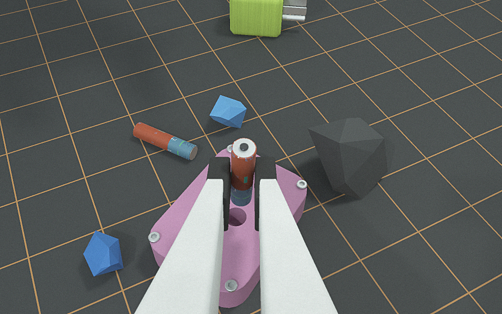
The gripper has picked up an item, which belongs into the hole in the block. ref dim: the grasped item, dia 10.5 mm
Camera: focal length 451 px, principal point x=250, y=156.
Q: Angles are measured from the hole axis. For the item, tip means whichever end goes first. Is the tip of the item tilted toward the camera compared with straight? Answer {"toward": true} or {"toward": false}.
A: {"toward": false}
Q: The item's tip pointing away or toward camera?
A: away
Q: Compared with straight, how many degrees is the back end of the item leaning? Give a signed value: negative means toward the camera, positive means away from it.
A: -6°
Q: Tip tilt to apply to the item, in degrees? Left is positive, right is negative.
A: -2°
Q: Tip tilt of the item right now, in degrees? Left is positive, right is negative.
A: +2°
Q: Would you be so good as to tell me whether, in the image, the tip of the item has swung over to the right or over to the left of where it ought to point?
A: It has swung 2° over to the left.
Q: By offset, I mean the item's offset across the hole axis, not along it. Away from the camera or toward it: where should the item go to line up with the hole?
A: Away from it
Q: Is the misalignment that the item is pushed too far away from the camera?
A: No
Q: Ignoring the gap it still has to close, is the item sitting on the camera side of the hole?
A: Yes
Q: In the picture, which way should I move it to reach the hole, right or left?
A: left
